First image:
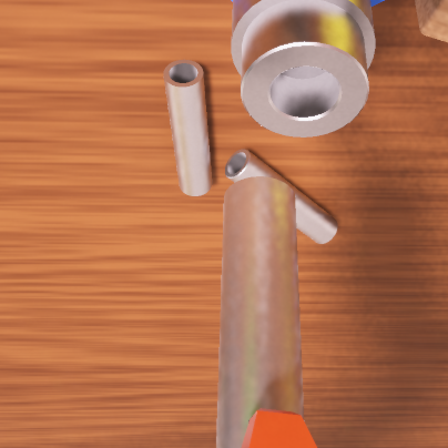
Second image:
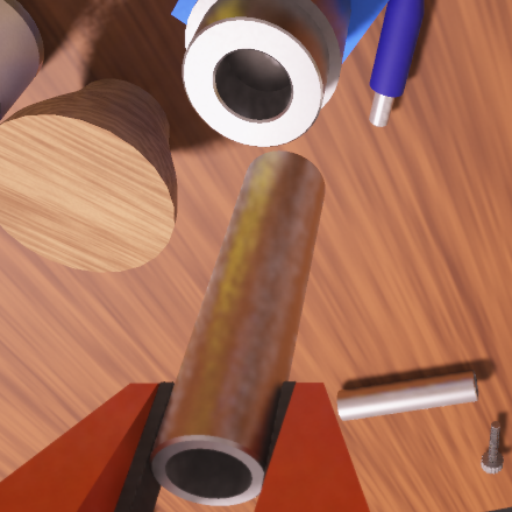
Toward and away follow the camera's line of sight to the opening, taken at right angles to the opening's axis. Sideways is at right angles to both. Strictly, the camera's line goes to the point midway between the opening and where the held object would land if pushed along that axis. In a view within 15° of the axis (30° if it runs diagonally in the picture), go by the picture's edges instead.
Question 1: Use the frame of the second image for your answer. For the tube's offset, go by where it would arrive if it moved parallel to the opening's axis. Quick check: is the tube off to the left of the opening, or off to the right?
It's off to the right.
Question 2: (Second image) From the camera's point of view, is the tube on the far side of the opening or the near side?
The far side
